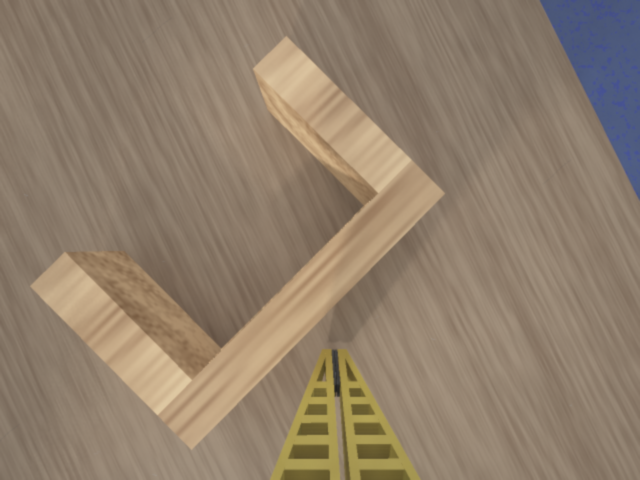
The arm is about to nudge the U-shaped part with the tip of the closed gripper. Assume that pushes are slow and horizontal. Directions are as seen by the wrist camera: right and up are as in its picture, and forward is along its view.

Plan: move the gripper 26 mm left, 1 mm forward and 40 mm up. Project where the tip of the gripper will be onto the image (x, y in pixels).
(280, 271)

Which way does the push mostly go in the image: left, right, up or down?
up

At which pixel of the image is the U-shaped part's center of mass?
(270, 260)

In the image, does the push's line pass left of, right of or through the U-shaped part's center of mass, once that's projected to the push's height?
Through it

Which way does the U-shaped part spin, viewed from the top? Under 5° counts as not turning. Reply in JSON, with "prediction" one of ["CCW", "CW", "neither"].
{"prediction": "neither"}
